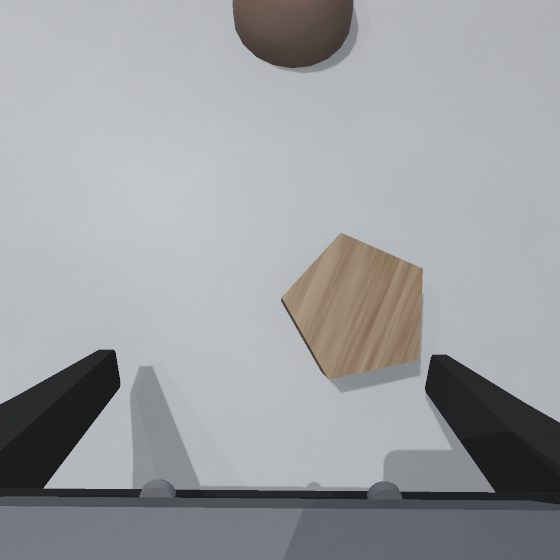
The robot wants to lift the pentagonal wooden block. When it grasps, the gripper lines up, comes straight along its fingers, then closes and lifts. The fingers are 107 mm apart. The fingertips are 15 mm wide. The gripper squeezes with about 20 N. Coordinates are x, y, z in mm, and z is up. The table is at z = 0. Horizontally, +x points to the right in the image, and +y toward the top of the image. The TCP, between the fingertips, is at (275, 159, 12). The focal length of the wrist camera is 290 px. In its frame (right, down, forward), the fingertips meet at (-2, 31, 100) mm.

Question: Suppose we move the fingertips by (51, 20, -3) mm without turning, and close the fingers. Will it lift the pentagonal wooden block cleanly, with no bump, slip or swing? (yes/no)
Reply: yes
